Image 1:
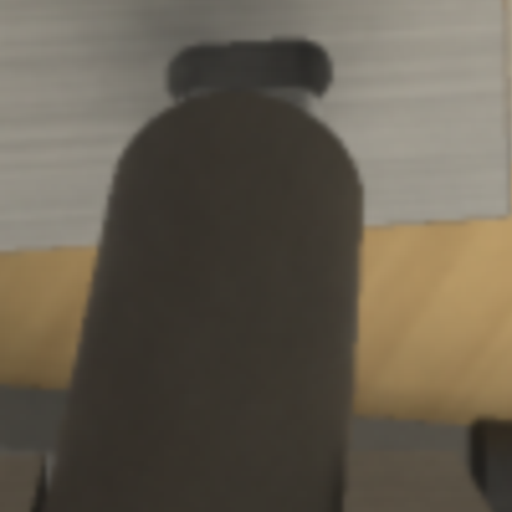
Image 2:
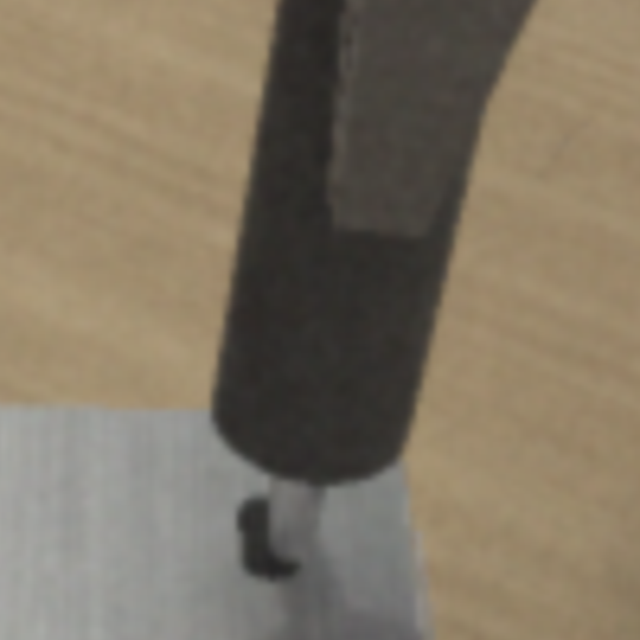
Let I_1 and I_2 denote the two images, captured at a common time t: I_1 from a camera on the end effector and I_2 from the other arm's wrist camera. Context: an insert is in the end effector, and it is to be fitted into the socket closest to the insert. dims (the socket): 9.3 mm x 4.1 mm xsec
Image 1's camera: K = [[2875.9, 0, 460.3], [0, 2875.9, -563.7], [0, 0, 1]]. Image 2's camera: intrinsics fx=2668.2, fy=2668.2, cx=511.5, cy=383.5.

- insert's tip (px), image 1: [249, 109]
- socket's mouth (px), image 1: [249, 75]
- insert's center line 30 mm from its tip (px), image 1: [205, 450]
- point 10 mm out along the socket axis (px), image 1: [254, 158]
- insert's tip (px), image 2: [290, 520]
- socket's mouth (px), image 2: [269, 536]
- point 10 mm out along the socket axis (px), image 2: [278, 418]
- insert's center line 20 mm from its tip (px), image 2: [335, 292]
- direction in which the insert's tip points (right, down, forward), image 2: [-0.20, 0.75, 0.63]
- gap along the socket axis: 1.5 mm
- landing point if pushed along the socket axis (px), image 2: [288, 538]
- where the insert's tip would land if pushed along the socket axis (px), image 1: [248, 97]
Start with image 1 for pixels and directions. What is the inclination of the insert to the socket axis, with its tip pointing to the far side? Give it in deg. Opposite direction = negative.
-4
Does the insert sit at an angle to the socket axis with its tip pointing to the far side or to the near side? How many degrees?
near side, 4 degrees
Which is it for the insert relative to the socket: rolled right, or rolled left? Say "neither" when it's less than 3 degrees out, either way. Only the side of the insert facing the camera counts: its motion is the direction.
neither
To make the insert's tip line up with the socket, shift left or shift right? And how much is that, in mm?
right, 0.1 mm
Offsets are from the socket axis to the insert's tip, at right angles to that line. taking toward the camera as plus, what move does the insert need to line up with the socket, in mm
+1.3 mm
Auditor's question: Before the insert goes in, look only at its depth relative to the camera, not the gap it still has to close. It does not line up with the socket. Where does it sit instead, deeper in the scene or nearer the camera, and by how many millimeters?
Deeper in the scene, 1.3 mm
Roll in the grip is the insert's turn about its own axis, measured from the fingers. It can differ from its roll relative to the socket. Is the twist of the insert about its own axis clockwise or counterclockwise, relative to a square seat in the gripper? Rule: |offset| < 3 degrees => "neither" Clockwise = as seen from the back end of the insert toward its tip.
neither
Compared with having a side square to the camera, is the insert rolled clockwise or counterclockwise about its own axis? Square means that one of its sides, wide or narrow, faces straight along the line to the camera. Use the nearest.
counterclockwise
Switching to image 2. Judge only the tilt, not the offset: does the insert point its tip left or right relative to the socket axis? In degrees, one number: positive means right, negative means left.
-5
